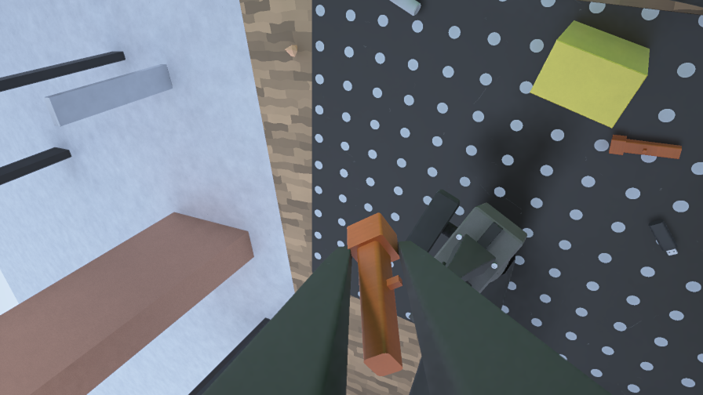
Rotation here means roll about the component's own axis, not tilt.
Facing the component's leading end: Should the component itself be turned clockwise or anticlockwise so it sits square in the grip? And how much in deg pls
Anticlockwise, 26°
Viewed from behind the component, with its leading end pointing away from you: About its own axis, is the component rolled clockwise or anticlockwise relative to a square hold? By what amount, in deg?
Anticlockwise, 26°
